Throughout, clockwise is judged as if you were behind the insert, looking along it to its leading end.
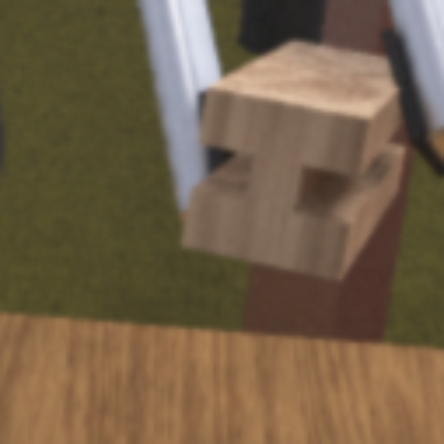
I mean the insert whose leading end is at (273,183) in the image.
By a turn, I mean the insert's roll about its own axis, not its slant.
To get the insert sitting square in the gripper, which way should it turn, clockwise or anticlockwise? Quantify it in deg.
29° clockwise

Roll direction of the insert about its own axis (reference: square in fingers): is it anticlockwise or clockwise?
Anticlockwise
